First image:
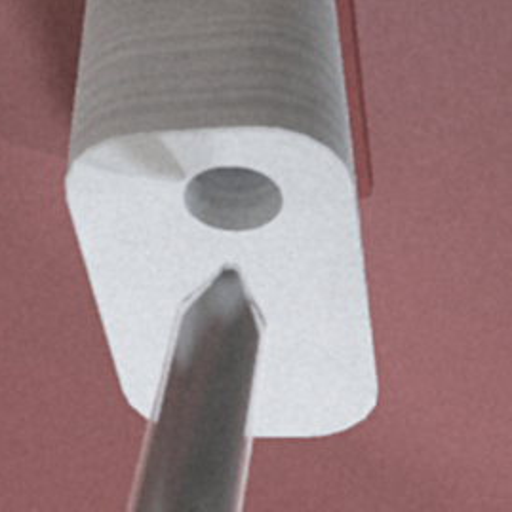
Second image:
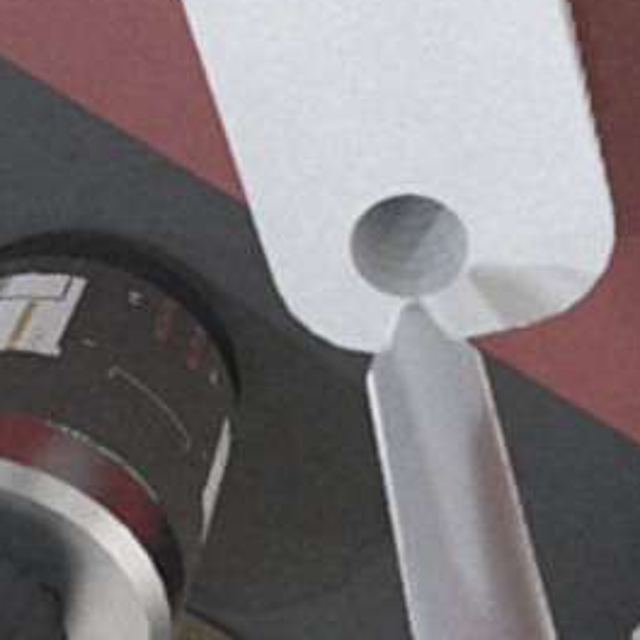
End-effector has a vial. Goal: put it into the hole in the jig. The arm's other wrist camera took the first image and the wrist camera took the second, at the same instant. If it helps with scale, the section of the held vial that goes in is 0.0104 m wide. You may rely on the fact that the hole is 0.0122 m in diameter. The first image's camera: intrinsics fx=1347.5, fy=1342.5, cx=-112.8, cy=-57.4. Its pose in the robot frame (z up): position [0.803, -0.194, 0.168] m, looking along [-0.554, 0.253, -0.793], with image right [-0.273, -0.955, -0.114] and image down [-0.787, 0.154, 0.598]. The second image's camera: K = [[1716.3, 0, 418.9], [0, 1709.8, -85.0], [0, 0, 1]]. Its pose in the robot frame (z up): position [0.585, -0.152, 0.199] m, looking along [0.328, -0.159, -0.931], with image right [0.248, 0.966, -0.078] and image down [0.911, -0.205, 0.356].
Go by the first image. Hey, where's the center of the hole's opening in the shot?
(232, 199)
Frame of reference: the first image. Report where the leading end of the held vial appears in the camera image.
(231, 270)
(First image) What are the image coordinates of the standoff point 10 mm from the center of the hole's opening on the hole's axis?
(233, 262)
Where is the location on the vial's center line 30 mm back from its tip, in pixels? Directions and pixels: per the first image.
(192, 468)
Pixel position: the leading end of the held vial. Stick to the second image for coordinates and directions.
(410, 306)
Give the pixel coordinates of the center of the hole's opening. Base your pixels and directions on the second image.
(409, 246)
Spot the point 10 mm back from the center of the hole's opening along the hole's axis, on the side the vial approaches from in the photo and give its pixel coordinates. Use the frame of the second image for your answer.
(408, 300)
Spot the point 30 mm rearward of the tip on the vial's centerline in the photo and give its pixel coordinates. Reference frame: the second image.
(465, 555)
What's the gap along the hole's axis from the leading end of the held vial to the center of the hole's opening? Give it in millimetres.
11.1 mm
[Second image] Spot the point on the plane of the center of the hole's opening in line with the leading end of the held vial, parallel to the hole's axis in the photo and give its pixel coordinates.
(410, 245)
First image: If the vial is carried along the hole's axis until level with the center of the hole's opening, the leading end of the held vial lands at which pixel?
(231, 199)
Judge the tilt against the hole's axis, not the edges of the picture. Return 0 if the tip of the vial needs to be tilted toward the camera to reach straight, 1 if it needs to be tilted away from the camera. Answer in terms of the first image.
0
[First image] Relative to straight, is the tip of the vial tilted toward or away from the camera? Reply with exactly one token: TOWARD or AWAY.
AWAY
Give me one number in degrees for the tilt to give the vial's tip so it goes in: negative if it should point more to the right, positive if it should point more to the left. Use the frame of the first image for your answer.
+8°
